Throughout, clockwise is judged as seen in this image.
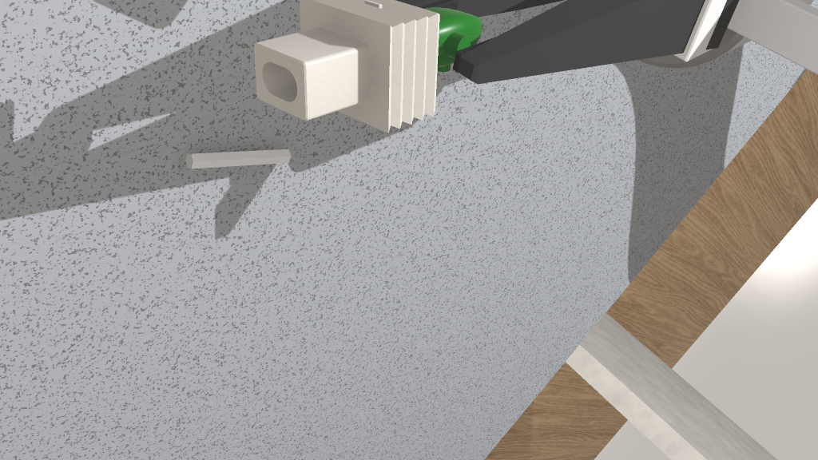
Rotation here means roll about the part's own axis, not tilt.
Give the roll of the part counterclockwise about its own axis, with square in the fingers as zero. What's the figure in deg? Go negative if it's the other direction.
13.0
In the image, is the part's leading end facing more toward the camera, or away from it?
Toward
